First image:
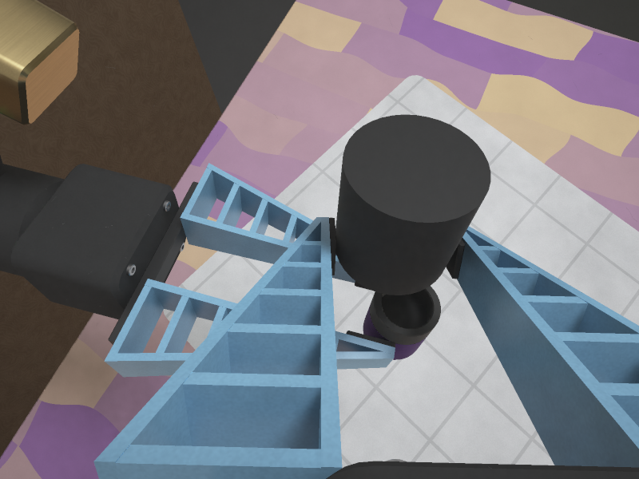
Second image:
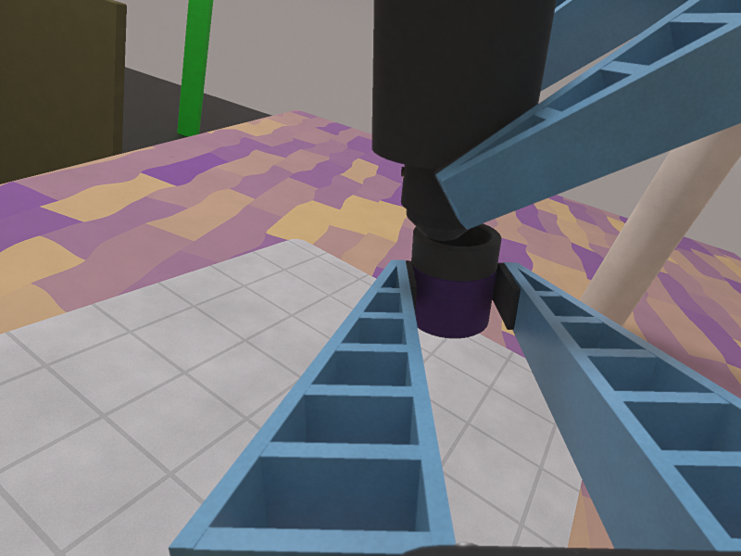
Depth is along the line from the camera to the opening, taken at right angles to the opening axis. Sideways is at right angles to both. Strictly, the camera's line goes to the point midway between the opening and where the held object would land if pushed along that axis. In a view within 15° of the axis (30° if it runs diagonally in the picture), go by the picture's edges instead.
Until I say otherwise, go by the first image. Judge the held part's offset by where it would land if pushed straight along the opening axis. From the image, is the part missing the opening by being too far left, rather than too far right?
Yes
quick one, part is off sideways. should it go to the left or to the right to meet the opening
to the right
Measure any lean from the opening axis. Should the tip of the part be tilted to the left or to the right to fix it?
The tip should be tilted to the left.
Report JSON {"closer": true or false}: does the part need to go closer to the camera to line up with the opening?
{"closer": true}
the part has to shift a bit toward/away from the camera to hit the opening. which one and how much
toward, 4 mm
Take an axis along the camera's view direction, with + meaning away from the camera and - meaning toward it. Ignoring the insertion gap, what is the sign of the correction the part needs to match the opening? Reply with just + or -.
-
